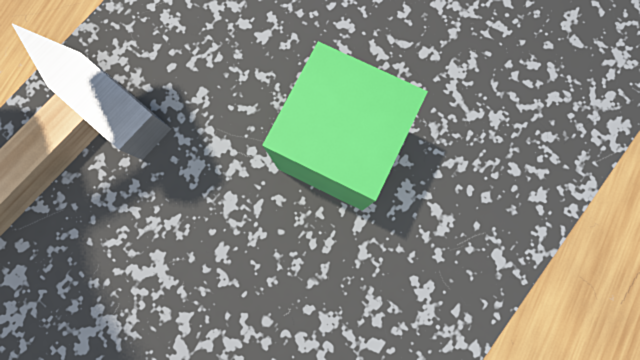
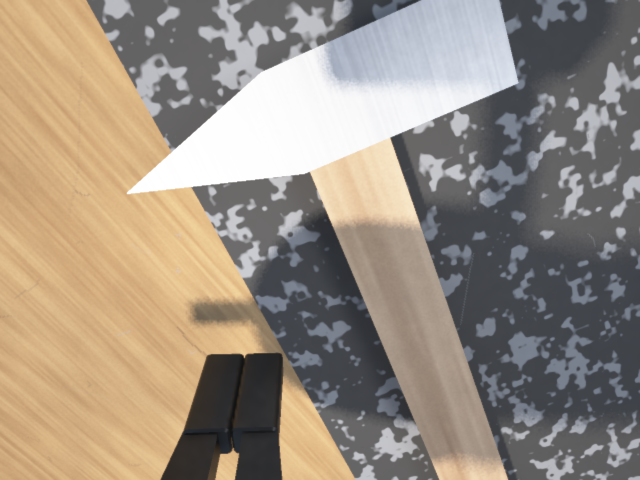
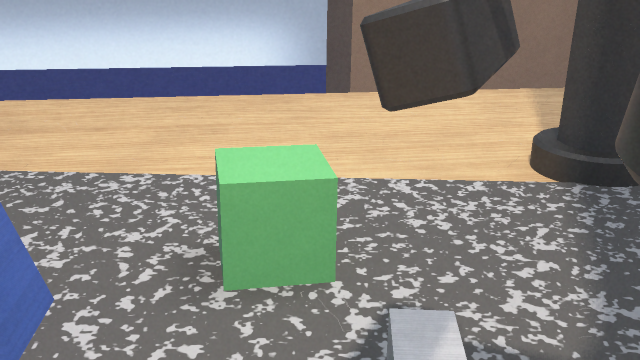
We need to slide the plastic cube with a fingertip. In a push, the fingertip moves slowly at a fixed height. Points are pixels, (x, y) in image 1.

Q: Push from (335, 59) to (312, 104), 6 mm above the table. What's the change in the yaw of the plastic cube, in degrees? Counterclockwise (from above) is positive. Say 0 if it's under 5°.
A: 30
